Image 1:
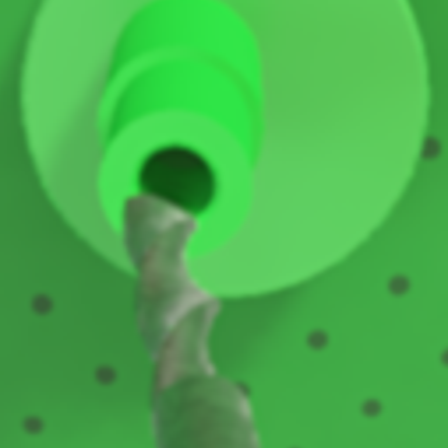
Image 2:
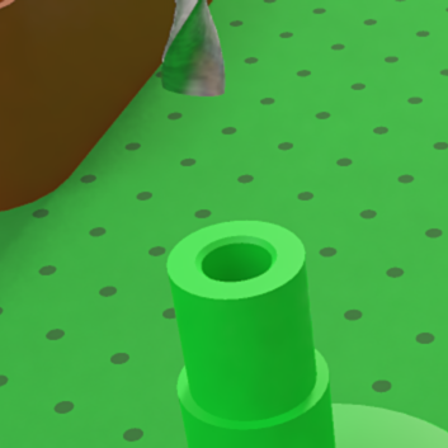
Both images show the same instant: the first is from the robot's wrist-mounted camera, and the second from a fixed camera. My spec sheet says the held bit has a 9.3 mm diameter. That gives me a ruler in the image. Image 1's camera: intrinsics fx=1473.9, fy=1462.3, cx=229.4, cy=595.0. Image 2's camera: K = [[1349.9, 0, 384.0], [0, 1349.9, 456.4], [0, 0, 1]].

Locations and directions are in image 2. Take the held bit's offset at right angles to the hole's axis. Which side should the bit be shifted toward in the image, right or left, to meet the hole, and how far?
Right, 3 mm
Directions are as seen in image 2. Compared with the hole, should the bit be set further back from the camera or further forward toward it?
Further forward
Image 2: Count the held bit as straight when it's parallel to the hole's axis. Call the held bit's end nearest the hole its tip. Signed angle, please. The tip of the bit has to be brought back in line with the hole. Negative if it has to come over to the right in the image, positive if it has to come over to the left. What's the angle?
-7°
